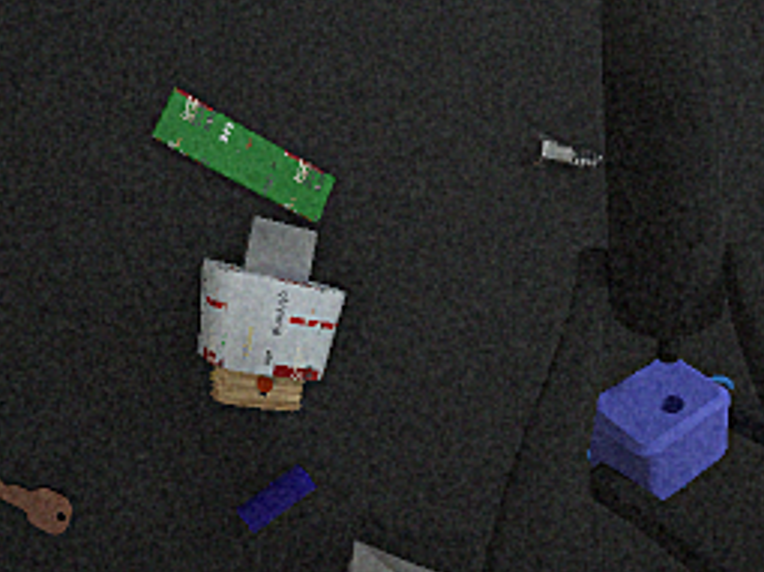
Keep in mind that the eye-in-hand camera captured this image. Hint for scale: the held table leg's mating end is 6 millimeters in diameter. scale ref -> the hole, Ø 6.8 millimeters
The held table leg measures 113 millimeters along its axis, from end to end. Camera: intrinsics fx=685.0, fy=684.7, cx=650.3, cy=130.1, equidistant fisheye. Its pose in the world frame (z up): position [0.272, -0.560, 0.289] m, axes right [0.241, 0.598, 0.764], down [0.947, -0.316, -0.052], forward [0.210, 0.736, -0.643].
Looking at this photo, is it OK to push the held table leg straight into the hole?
Not yet. Move the held table leg 0.05 cm right and 0.68 cm toward the camera. Then push it straight in.
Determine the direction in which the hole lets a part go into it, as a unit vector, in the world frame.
[0.96, 0.00, -0.27]
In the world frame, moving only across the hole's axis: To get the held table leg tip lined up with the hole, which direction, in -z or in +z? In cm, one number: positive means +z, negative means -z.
0.42
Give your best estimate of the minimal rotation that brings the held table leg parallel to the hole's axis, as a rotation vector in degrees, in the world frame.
[0, 1, 0]
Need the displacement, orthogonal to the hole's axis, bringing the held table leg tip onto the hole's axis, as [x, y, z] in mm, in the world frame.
[1.2, -5.2, 4.2]
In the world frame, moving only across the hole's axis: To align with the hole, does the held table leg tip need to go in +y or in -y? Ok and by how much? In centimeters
-y, 0.52 cm
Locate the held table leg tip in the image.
(669, 357)
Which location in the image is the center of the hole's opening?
(671, 404)
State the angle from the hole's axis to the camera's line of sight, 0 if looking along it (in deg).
45°
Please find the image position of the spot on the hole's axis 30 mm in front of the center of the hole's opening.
(670, 317)
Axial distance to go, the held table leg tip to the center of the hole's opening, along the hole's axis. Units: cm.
1.11 cm
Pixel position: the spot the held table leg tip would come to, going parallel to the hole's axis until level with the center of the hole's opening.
(669, 387)
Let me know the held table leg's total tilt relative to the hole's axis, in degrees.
1°
